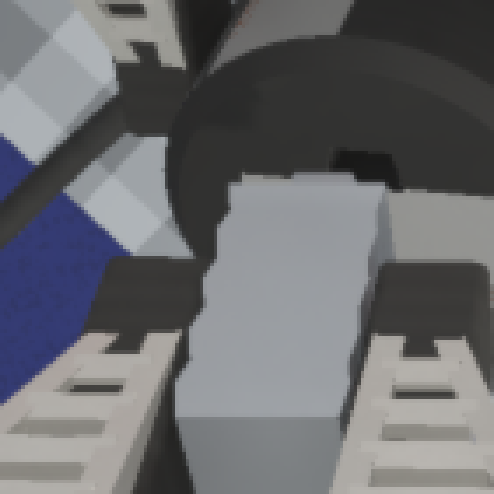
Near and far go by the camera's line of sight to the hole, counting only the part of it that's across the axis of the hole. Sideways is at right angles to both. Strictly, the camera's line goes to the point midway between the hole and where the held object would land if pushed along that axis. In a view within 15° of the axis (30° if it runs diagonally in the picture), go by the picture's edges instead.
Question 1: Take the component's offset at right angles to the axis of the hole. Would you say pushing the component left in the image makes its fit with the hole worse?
Yes
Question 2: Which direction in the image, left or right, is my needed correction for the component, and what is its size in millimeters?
Right, 2 mm
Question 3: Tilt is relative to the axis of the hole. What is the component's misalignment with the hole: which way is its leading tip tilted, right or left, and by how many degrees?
Left, 8 degrees
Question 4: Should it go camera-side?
No.
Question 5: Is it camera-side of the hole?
Yes.
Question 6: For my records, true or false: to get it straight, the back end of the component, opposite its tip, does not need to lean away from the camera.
True
